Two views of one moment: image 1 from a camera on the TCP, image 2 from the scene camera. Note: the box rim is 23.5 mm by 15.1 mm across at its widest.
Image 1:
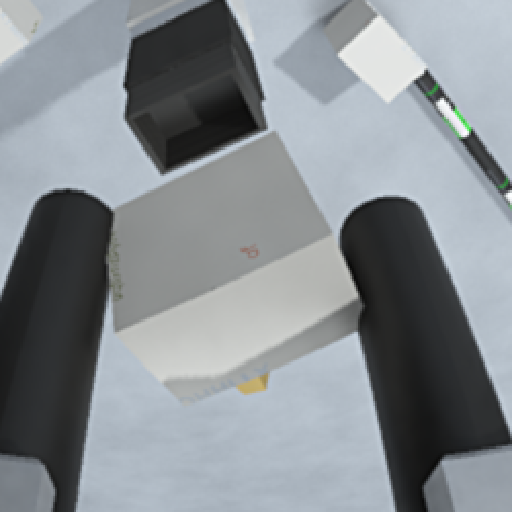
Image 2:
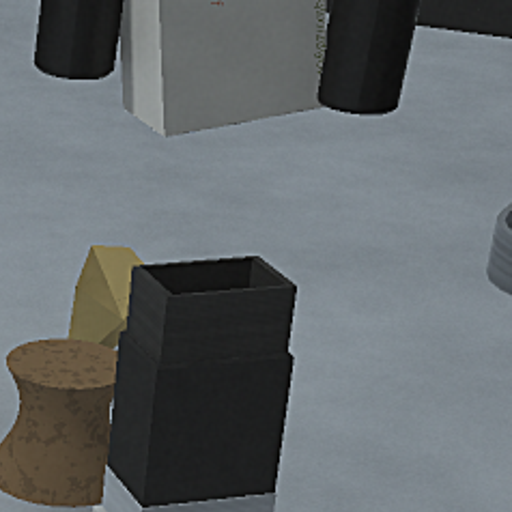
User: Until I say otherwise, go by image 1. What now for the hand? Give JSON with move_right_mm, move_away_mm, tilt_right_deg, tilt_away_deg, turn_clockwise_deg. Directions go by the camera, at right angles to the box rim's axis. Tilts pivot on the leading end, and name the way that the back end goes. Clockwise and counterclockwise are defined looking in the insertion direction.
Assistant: {"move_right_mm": -1.8, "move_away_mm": 0.9, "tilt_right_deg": -8, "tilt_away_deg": 1, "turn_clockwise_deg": -2}
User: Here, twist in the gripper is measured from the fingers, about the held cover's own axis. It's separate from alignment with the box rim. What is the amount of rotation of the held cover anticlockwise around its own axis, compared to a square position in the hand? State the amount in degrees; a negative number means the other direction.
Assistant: 26
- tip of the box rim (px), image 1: (196, 123)
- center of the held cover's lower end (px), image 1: (214, 215)
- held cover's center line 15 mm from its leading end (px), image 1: (236, 285)
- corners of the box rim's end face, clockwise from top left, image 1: (123, 118), (236, 66), (268, 129), (161, 176)
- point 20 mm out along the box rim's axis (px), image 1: (200, 186)
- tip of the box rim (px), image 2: (213, 275)
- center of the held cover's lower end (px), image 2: (222, 108)
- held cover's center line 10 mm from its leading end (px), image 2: (220, 47)
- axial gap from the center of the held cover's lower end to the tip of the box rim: 29 mm
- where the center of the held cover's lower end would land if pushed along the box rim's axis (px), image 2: (203, 277)
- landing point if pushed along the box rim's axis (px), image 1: (205, 119)
